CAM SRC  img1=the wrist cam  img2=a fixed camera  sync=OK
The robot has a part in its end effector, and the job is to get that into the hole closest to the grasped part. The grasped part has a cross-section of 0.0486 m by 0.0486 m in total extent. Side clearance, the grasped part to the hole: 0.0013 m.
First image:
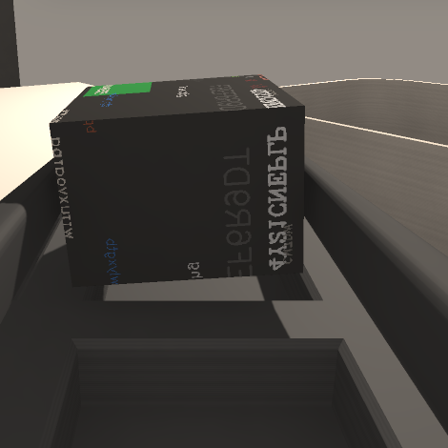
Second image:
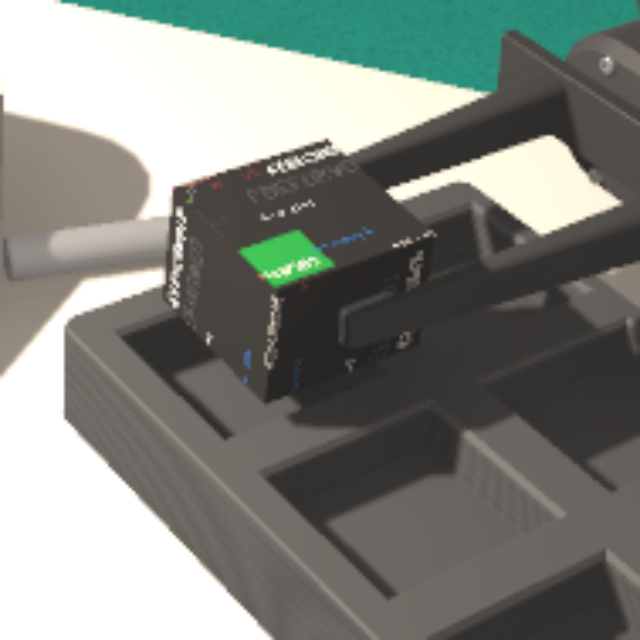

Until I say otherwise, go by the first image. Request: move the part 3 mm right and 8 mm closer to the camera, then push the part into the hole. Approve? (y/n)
No. That move goes the wrong way. Swing the part's rear end 4 degrees right, pivoting on its leading end. Move the part 3 mm right and 8 mm farther from the camera. Then slide it straight in.
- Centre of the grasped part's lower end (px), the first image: [184, 232]
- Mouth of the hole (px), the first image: [196, 248]
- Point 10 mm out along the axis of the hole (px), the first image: [197, 214]
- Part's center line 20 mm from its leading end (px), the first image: [179, 157]
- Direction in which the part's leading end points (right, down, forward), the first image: [0.07, 0.95, 0.30]
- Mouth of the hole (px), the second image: [254, 350]
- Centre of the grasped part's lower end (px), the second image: [290, 321]
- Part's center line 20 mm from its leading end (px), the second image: [297, 259]
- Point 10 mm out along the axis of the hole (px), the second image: [256, 318]
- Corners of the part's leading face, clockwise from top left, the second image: [162, 298], [313, 245], [418, 344], [264, 405]
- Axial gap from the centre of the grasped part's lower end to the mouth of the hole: 8 mm
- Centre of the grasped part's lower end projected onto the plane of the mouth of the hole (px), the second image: [288, 347]
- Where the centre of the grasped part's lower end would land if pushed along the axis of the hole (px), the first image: [183, 262]
